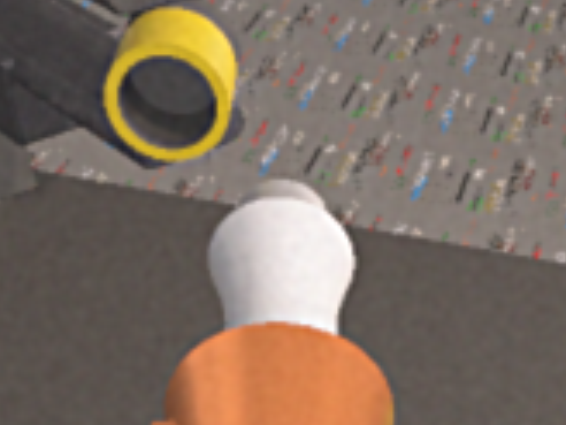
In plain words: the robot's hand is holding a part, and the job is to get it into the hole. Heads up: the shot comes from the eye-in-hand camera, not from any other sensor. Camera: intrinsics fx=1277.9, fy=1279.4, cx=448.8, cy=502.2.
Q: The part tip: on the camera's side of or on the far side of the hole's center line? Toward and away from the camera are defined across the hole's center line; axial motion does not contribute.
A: far side

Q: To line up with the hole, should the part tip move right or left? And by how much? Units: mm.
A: left, 22 mm

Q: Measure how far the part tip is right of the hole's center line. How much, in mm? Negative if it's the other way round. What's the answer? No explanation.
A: 22

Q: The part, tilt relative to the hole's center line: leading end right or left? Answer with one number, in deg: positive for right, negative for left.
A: -2

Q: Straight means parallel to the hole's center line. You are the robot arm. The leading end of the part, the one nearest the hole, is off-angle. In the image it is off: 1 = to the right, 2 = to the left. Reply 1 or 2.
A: 2

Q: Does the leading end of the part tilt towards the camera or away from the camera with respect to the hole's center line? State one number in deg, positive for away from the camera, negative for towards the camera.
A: -1

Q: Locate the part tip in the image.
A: [281, 219]

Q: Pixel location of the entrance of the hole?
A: [167, 103]

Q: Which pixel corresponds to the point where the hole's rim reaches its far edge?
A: [161, 148]

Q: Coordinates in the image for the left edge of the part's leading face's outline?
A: [238, 211]

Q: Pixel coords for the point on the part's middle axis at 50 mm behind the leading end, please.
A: [280, 395]

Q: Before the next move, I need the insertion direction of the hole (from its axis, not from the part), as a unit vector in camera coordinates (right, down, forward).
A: [-0.06, -0.65, 0.75]

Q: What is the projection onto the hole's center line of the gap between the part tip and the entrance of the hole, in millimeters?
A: 2 mm

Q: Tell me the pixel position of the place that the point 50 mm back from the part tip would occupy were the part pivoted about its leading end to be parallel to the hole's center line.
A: [266, 390]

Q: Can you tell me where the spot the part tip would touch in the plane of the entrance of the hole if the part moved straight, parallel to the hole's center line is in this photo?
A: [282, 212]
